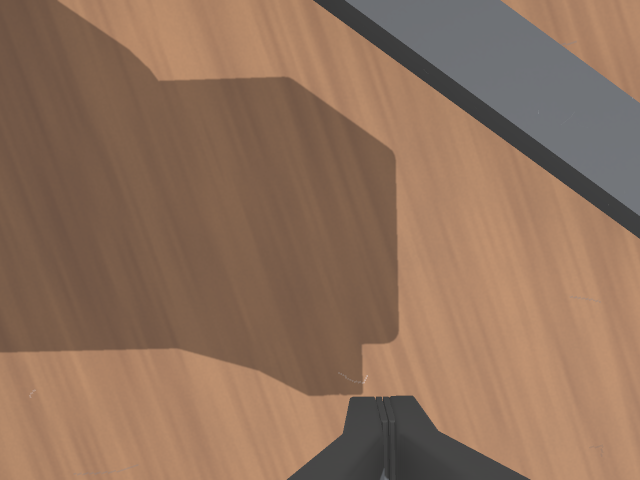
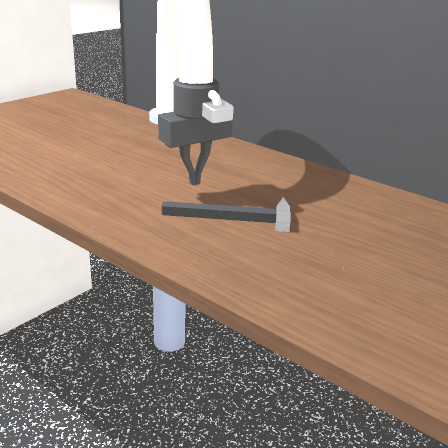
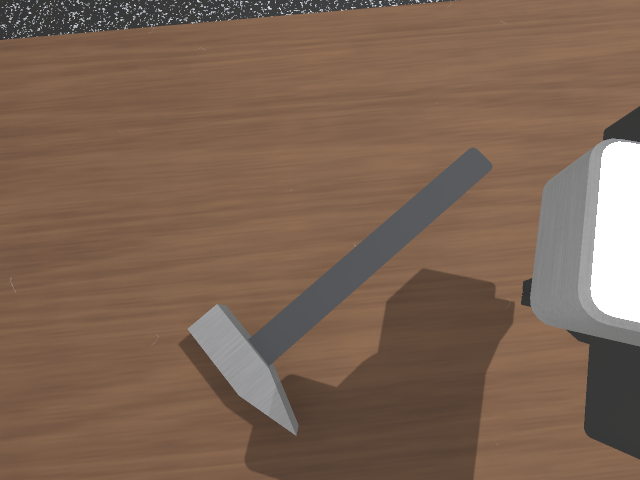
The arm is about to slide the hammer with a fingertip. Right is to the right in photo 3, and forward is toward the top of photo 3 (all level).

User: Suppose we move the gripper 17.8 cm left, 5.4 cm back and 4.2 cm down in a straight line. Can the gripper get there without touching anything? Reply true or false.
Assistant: false
